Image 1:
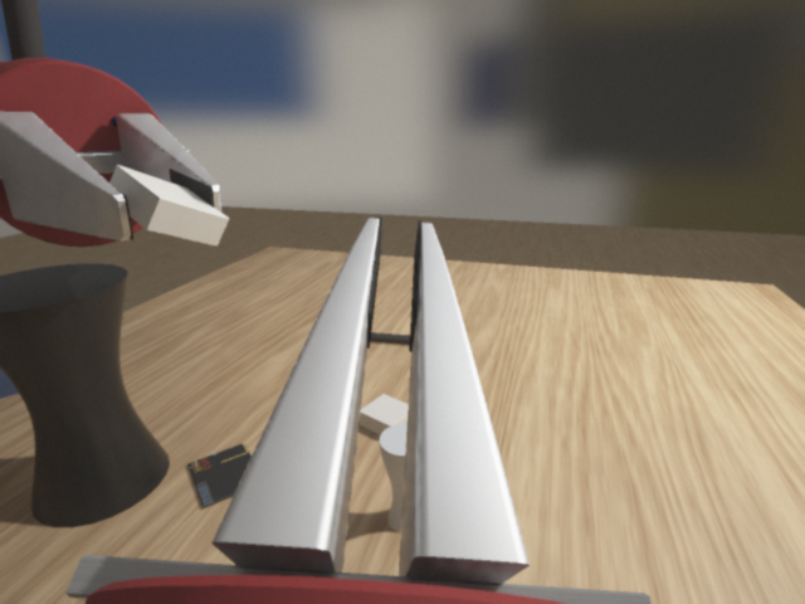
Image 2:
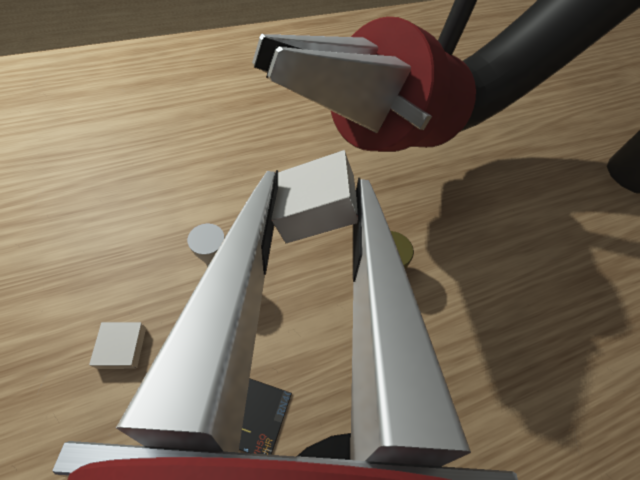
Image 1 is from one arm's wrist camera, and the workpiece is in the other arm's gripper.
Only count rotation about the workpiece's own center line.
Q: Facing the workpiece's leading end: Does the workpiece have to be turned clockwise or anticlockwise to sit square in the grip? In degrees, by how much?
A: 25° anticlockwise
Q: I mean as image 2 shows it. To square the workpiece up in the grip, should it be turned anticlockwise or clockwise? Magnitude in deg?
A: 25° clockwise
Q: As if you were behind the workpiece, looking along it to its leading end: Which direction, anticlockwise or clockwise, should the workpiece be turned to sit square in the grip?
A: Clockwise
